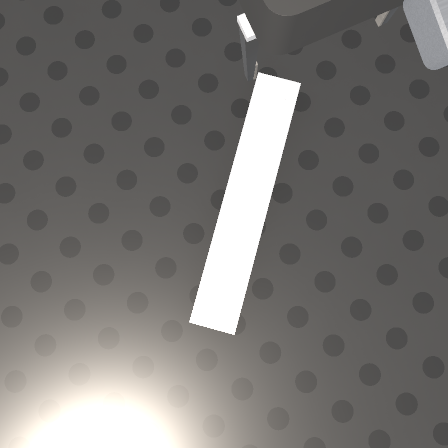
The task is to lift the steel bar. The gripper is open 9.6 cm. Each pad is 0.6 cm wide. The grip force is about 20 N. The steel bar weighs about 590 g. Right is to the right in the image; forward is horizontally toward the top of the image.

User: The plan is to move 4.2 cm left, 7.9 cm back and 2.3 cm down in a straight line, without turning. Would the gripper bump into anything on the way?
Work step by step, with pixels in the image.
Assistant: Path of the gripper's tip: [316, 49] to [255, 165]
Height above the table: 1.7 cm to -0.6 cm
After 6.9 cm, a finger hits the table at [209, 165].
Answer: Yes
